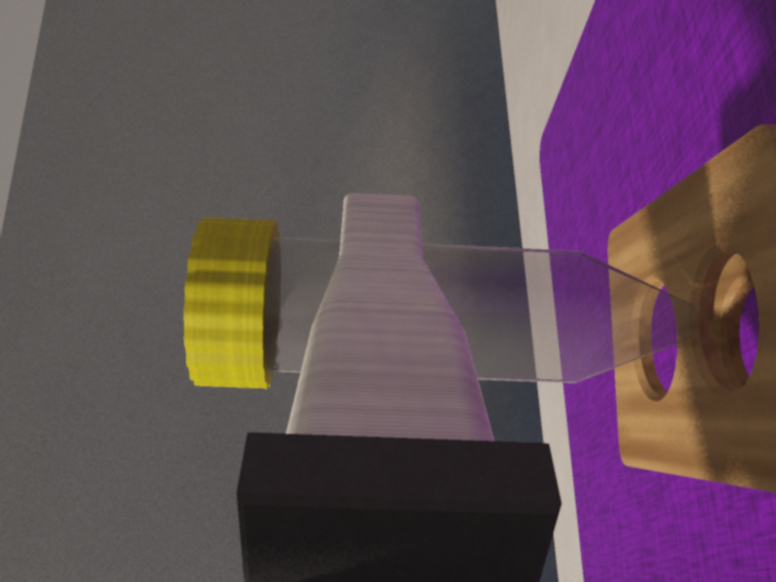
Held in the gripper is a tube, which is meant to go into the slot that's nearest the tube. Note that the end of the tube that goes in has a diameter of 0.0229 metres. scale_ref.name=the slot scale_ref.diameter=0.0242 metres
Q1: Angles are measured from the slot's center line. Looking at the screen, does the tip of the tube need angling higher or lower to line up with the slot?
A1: Higher

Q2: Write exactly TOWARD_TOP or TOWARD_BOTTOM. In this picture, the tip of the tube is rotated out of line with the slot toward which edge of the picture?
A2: TOWARD_BOTTOM
